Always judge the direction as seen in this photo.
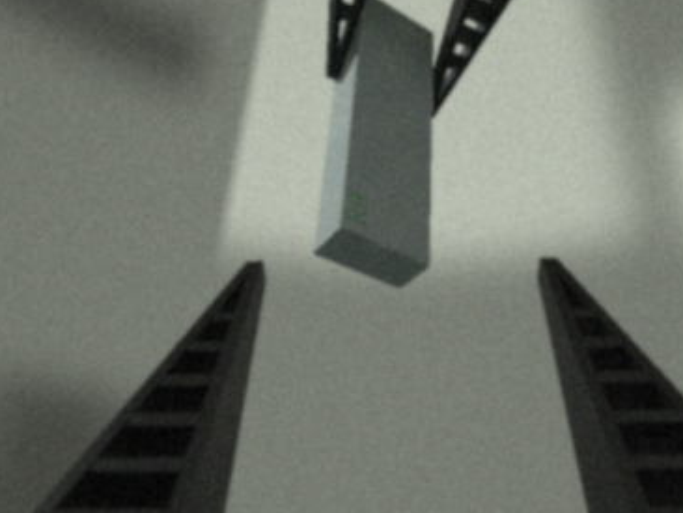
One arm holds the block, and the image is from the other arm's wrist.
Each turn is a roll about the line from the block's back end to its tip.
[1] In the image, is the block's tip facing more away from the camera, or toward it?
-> Toward

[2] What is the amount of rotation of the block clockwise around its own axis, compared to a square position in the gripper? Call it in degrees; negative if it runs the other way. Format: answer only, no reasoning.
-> +9

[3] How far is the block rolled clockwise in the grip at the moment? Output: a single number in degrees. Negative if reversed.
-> +9
